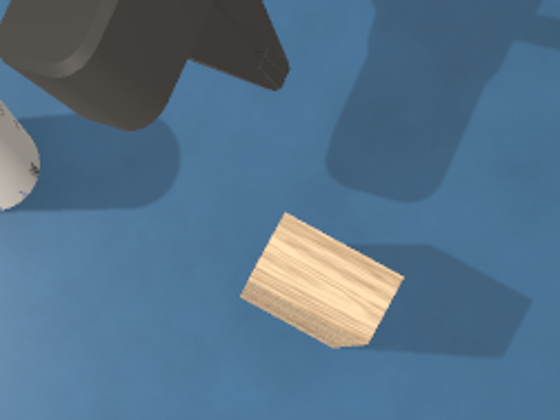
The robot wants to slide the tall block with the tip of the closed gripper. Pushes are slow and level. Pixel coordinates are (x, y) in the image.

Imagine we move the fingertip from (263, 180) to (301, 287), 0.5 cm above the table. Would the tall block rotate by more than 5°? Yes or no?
Yes
